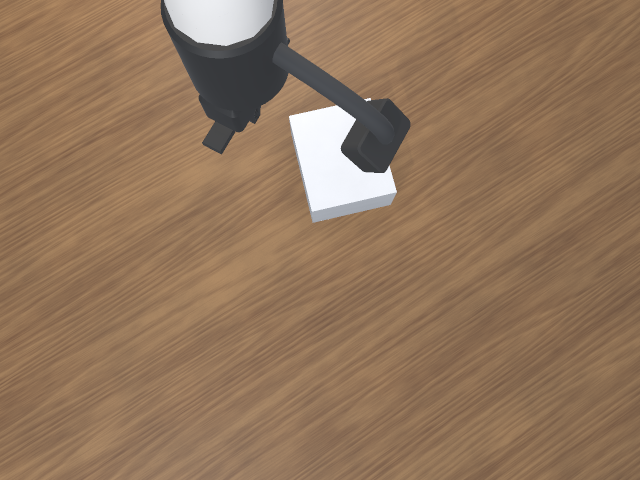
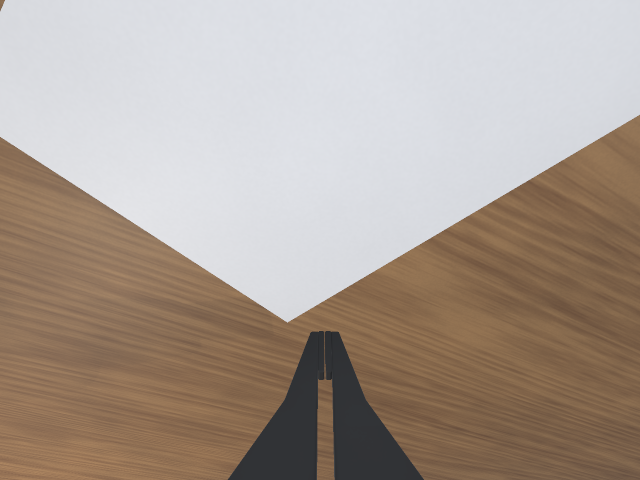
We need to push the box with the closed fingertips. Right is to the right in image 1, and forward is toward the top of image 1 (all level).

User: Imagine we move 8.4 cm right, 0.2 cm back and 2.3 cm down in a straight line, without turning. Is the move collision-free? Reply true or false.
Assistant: false
